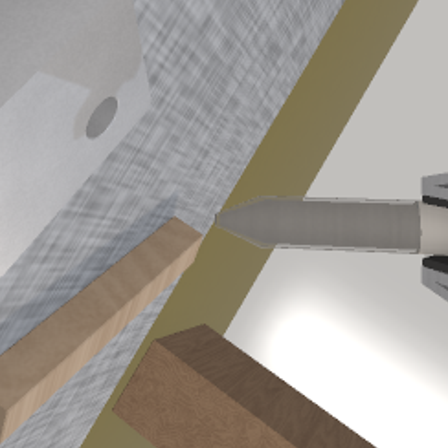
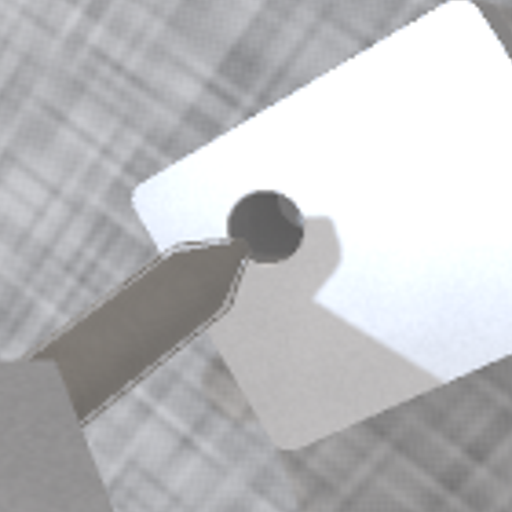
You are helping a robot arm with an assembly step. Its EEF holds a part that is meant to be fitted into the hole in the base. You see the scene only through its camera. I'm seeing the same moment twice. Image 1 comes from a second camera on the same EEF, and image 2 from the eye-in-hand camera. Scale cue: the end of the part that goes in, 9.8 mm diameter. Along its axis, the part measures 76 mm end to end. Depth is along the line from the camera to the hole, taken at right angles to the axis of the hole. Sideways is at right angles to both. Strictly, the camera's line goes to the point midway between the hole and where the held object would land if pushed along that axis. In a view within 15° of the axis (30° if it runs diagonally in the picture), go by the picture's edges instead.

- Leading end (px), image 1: (215, 219)
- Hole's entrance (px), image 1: (103, 118)
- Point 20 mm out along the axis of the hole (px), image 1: (177, 164)
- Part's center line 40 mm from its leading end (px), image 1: (430, 227)
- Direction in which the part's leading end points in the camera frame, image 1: [-0.99, 0.00, 0.17]
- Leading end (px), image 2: (242, 246)
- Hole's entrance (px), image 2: (265, 228)
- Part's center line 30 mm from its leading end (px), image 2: (77, 372)
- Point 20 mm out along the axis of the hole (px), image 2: (231, 250)
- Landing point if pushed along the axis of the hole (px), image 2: (298, 209)
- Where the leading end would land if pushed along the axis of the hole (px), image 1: (87, 136)

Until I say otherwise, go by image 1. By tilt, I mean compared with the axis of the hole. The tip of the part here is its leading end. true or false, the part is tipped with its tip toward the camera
true

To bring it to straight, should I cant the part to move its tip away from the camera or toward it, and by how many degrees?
Tip away from the camera, 5°

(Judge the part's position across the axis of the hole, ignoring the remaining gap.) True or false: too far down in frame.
True

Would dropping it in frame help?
No

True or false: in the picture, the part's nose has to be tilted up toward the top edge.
True

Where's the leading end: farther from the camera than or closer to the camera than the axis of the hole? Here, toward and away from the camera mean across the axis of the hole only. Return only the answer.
Closer

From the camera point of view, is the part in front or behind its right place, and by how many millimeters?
In front, 1.7 mm

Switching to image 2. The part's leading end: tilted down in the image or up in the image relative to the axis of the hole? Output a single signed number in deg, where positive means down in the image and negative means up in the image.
-21

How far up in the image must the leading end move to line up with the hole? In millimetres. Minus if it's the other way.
-3.0

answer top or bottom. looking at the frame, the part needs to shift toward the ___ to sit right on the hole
bottom
